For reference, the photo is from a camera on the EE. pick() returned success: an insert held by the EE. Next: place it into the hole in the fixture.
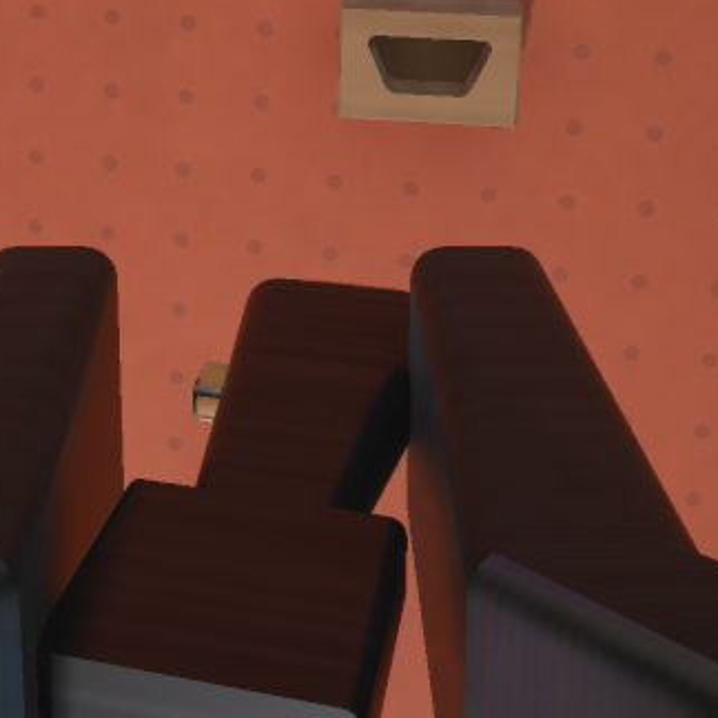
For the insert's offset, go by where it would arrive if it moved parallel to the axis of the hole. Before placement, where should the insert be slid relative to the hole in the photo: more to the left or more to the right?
It should be slid more to the right.
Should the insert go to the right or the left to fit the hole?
It should go to the right.
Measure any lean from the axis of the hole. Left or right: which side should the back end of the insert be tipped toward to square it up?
Right
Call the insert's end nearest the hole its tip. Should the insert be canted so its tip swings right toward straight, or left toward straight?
Left
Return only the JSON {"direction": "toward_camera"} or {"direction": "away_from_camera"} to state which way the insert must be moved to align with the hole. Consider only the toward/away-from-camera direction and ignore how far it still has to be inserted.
{"direction": "toward_camera"}
